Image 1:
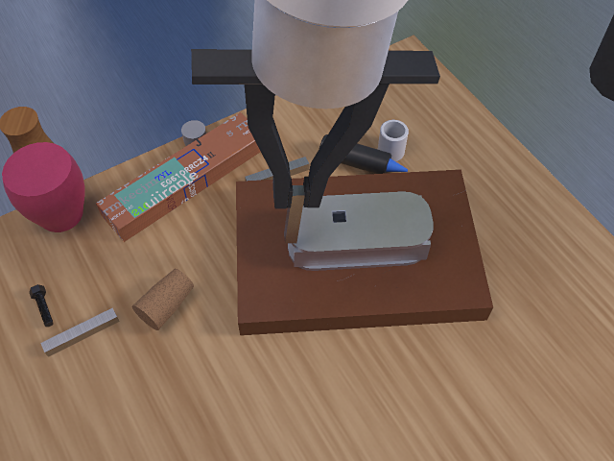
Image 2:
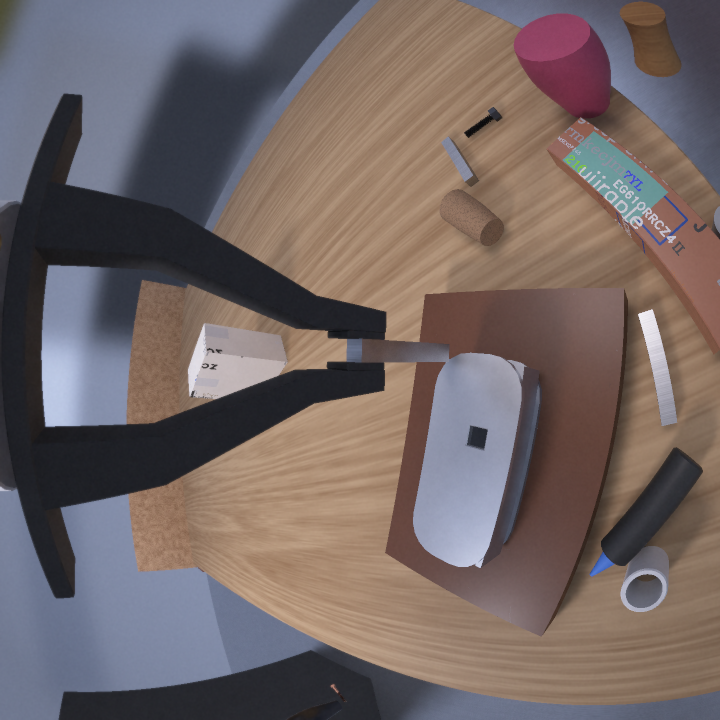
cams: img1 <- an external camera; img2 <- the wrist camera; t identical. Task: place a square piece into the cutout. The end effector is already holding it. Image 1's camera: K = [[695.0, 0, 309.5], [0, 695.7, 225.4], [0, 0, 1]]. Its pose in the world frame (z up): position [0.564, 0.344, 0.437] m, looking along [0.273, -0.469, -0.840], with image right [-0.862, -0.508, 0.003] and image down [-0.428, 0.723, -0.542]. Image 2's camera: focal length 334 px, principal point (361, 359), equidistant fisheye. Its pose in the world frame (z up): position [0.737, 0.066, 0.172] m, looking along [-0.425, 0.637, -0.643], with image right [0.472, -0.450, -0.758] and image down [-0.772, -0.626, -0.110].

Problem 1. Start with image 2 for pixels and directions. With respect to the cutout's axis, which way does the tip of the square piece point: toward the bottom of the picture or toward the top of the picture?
up

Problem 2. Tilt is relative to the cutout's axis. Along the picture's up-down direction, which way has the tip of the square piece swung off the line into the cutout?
Upward

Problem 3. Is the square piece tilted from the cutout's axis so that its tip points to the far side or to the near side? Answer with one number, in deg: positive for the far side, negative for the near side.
1

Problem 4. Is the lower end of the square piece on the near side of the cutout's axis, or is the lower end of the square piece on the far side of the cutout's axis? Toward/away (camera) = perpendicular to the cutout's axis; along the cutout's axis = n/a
far side

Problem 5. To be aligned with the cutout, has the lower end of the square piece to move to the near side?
yes

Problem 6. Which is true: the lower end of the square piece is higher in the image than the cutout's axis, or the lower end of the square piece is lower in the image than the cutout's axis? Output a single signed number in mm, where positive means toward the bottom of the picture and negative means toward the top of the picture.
-35.8

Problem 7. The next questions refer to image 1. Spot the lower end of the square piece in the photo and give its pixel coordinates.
(290, 238)

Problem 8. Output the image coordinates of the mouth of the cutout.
(339, 216)

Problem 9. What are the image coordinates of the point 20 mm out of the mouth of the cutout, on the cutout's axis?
(340, 199)

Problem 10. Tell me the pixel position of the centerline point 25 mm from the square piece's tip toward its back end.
(293, 215)

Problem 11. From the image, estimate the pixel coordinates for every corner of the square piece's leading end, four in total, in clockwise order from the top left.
(283, 233), (295, 233), (296, 243), (285, 243)

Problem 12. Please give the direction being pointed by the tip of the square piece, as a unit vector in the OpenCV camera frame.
[-0.11, 0.57, 0.81]

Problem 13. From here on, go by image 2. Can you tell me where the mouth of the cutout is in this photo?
(476, 437)

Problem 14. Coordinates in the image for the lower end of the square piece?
(441, 352)

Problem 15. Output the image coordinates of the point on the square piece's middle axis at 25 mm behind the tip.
(405, 351)

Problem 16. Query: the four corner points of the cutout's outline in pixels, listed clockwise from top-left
(469, 425), (487, 429), (483, 449), (466, 445)

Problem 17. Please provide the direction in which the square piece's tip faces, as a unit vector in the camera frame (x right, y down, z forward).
[0.75, 0.00, 0.67]

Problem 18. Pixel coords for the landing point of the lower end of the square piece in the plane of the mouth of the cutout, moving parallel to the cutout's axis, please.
(450, 354)

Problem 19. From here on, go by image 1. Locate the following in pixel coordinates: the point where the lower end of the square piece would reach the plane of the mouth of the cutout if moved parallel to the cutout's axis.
(290, 244)
